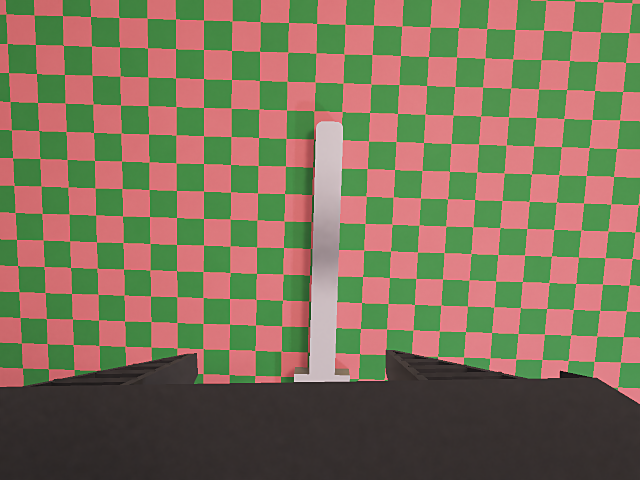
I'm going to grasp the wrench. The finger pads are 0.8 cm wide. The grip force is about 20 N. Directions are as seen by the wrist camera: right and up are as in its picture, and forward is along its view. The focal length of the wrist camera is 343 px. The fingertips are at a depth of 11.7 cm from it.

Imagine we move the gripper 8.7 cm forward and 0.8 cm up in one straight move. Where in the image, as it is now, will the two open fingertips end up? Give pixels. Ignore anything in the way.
(250, 298) and (358, 296)

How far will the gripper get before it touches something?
All the way

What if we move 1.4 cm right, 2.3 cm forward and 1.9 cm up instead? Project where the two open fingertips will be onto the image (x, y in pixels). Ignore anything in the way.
(251, 297) and (408, 294)

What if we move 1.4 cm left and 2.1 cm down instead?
(156, 424) and (344, 422)

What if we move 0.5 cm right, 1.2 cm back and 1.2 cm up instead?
(198, 338) and (407, 335)

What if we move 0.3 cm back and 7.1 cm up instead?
(194, 153) and (387, 149)
